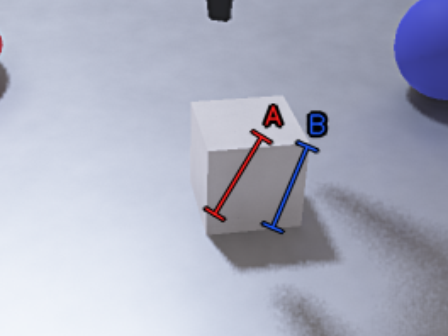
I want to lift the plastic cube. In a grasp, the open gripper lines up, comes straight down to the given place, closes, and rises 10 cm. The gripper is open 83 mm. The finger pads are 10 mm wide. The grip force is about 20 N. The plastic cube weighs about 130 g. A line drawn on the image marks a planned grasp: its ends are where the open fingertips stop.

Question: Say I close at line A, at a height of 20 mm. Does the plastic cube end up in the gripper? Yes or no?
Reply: Yes
